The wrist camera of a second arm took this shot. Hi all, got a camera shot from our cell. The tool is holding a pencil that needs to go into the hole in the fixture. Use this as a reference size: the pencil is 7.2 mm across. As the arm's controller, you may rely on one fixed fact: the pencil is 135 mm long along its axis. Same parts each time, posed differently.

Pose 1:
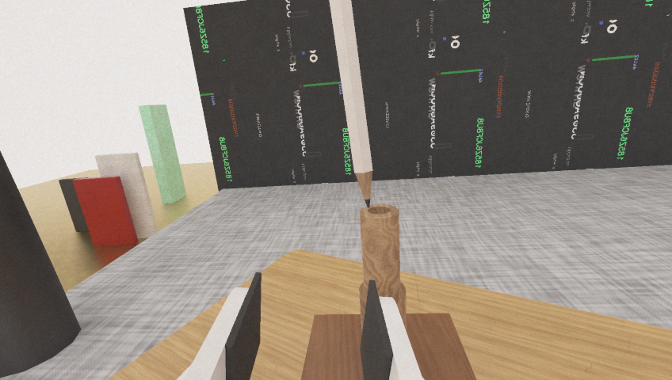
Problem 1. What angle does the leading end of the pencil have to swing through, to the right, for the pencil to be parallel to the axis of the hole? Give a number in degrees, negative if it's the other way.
-4
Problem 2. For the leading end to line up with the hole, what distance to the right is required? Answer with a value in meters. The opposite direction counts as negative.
0.004
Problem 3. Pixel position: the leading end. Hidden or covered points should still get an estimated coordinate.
(368, 207)
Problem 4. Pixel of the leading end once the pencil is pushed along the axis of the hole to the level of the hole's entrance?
(368, 211)
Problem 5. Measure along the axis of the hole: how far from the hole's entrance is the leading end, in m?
0.002 m

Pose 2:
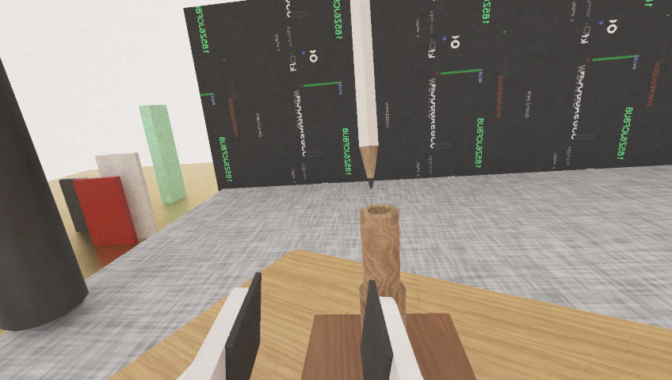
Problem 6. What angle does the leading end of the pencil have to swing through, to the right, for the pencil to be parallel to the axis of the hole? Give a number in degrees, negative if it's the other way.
-1
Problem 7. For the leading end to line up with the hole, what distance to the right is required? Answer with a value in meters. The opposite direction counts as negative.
0.002
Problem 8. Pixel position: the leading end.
(371, 188)
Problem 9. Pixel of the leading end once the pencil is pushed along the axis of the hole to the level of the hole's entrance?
(372, 216)
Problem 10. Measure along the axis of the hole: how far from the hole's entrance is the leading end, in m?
0.010 m

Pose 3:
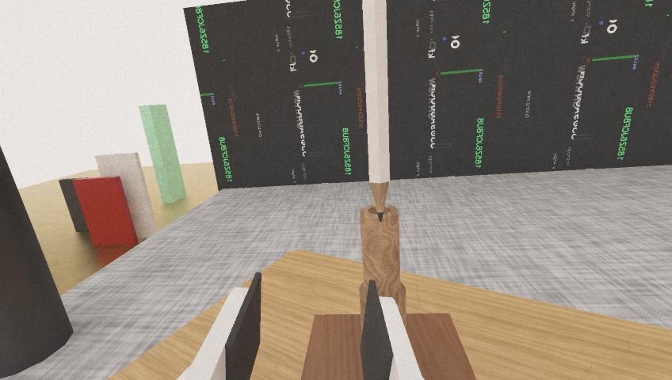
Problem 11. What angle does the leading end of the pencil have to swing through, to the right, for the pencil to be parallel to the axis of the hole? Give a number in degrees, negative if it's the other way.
1
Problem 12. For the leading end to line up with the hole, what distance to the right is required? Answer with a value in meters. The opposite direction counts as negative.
0.000
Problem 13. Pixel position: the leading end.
(380, 221)
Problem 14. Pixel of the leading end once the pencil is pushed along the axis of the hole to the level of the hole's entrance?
(380, 222)
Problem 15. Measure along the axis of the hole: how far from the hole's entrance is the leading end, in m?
0.000 m
